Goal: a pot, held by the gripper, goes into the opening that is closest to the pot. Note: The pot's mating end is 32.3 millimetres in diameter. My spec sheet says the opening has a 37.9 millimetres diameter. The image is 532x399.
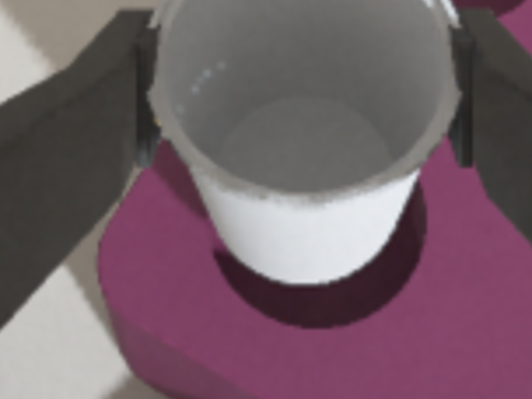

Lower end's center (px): (304, 182)
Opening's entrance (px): (316, 211)
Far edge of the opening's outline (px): (317, 110)
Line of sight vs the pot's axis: 26°
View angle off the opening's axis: 25°
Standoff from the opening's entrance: 11 mm
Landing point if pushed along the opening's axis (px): (304, 211)
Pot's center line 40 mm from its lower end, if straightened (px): (304, 47)
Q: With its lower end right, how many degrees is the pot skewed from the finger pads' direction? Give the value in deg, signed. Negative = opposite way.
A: 0
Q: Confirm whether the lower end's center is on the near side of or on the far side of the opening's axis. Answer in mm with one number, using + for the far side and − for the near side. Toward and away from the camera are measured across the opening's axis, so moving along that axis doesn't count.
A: 0
